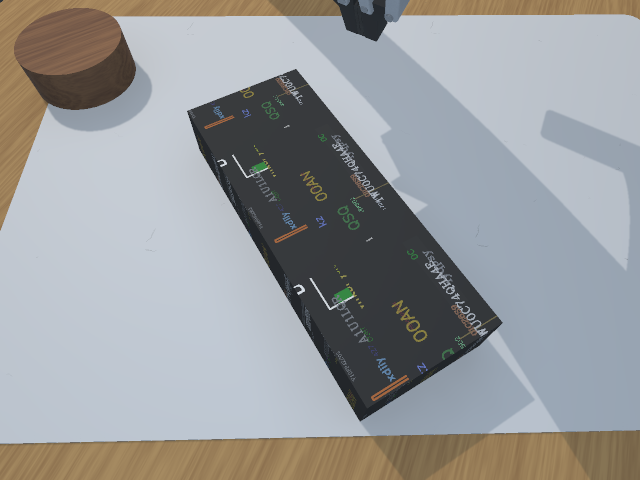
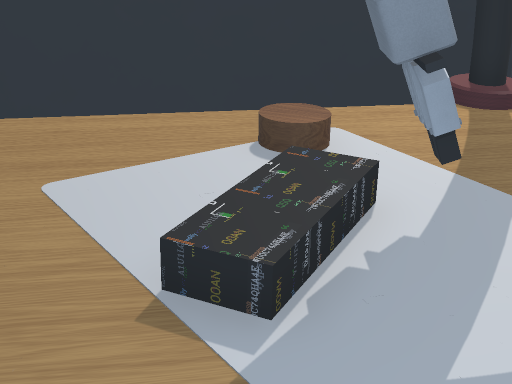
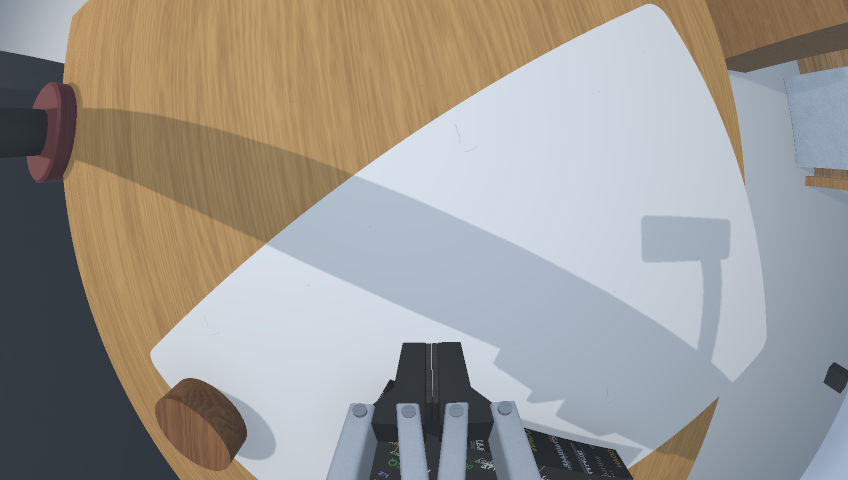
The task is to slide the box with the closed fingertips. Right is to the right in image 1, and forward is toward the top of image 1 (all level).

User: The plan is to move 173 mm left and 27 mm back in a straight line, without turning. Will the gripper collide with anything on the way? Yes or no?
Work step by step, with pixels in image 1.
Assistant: Path of the gripper's tip: (366, 26) to (71, 53)
Height above the table: 46 mm to 46 mm
Nothing is in the way.
Answer: No
